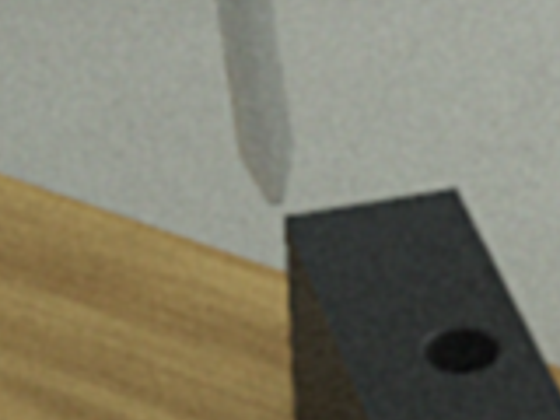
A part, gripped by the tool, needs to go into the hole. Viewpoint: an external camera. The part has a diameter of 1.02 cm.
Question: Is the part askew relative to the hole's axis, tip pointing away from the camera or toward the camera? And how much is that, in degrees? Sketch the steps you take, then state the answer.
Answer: If it were straight, the part would be seen about 56° from end-on
It's seen about 81° from end-on
Its upper end leans 81 - 56 = 25° away from the camera, so its tip points toward the camera
Answer: toward, 25°
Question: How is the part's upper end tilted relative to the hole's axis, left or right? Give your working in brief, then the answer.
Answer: Tip at (275, 203)
30 mm back along its center line: (250, 38)
If it were straight, that would be at (267, 60)
The difference has a component of 19.1 px left
At about 5.72 px/mm, that's 19.1 / 5.72 = 3.3 mm
Its upper end leans asin(3.3 / 30) = 6° that way, so its tip points right
Answer: left
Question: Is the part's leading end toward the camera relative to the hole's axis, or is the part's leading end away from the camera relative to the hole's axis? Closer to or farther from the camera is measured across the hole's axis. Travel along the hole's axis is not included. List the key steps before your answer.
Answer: Tip at (275, 203), hole at (461, 349)
Gap along the axis ≈ 20.2 mm
Pushed straight in, it lands at (279, 294)
Its miss has a component of 60.0 px away from the camera
Scale that way ≈ 3.29 px/mm
Offset = 60.0 / 3.29 = 18.2 mm
Answer: away
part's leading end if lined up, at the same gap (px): (460, 256)
